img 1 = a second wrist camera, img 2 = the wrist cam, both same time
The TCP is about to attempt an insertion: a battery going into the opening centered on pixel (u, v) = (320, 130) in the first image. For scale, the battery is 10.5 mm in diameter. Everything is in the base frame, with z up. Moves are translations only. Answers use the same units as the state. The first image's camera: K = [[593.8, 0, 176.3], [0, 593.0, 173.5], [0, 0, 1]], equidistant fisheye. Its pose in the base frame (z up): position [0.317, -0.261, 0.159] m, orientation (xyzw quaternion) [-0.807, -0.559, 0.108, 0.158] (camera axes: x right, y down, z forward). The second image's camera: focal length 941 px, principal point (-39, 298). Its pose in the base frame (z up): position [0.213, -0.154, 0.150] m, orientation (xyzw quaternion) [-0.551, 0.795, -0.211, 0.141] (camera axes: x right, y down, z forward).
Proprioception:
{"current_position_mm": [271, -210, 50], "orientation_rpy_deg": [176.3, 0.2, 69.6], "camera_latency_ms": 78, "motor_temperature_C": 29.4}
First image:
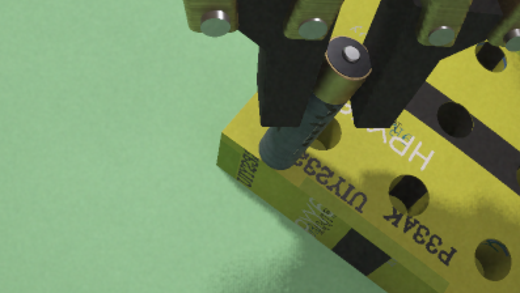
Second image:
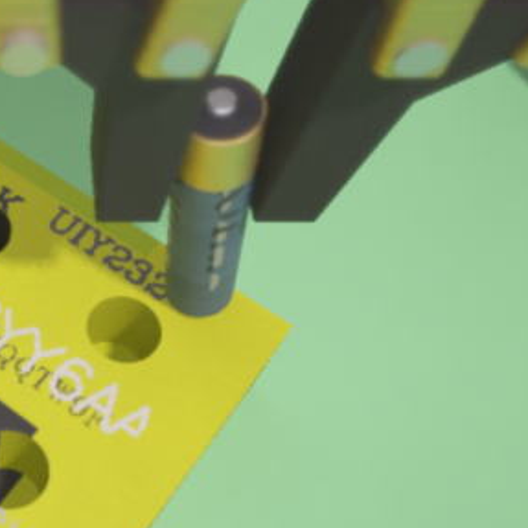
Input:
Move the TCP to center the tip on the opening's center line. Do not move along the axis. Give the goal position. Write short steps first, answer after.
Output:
Now at [271, -210, 50]
Move by [-2, 14, 0]
x: 271 - 2 = 269
y: -210 + 14 = -196
z: 50 + 0 = 50
So: [269, -196, 50]
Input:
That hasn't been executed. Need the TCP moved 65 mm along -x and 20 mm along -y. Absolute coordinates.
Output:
[206, -230, 50]
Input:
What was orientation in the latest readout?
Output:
[176.3, 0.2, 69.6]
